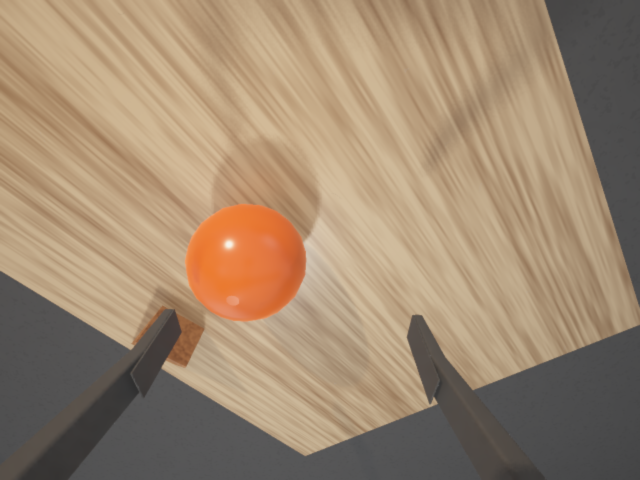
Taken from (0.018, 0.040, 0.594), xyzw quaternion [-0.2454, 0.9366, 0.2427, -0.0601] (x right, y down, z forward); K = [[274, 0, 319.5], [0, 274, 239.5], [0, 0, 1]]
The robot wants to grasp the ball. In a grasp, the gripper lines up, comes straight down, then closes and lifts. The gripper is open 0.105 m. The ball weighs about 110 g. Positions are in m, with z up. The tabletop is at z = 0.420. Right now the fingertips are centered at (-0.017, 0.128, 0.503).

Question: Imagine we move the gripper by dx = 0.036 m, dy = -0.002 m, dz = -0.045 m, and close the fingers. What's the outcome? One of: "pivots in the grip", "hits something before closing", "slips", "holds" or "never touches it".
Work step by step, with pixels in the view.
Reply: Open fingertips: (152, 236) and (338, 240)
Their height above the table: 0.038 m
Way in: clear.
The fingers overlap it by 0.030 m from their tips.
Width at the pads: 0.064 m
Once gripped, the pads press on it about 20° from head-on.
Weight: about 110 g
Center of mass: (249, 261), 0.018 m horizontally from the middle of where it's gripped
The pads can hold that.
Answer: holds

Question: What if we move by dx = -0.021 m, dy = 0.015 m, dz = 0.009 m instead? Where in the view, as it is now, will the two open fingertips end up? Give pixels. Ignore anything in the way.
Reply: (205, 372) and (430, 377)

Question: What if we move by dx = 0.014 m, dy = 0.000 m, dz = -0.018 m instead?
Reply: (168, 283) and (377, 288)

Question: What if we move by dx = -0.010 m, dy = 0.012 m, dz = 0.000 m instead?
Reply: (193, 344) and (410, 349)

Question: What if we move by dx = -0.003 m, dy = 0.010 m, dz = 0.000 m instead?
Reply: (179, 336) and (401, 342)

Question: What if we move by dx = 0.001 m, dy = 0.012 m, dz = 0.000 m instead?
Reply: (170, 337) and (391, 342)

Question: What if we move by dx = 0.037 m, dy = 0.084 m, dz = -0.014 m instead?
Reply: (90, 370) and (266, 374)
